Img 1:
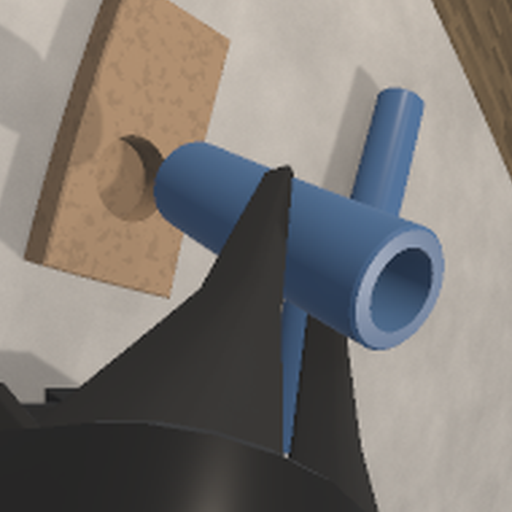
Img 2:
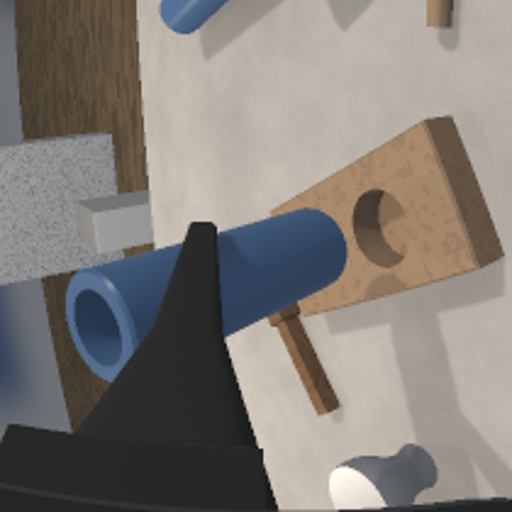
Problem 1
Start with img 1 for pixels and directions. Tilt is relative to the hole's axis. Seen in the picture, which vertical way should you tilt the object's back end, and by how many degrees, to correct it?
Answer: Up, 14°
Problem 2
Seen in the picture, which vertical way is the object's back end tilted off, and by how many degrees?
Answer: Down, 14°
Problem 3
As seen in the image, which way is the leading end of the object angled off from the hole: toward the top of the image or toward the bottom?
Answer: top
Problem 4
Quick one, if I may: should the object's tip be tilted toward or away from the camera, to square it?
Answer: Toward
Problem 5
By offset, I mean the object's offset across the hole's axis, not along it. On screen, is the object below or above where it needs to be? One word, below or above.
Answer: below
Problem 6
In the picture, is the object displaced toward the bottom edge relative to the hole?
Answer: Yes
